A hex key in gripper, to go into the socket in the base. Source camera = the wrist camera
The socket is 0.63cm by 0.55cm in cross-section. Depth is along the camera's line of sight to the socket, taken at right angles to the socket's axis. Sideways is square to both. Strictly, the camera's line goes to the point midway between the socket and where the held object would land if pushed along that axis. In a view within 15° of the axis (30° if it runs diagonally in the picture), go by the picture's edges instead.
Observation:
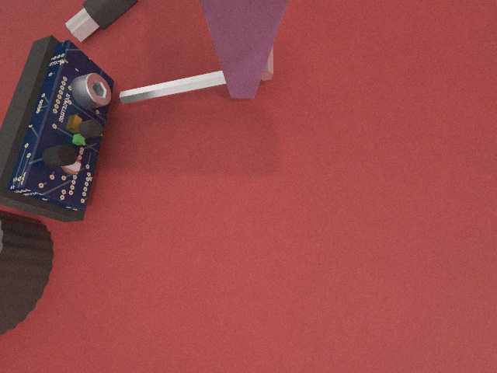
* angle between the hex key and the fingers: 71°
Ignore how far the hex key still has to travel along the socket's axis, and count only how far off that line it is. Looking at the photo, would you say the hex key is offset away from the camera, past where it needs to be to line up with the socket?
Yes
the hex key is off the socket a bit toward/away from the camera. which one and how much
away, 5.8 mm
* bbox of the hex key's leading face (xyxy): [118, 92, 127, 104]
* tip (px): [123, 98]
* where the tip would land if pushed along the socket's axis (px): [114, 100]
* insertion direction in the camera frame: [-0.95, 0.11, 0.31]
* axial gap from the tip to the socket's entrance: 5.0 mm
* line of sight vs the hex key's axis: 54°
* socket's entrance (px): [99, 89]
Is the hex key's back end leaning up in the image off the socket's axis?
no
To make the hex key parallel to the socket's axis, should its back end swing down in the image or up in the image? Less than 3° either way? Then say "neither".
neither
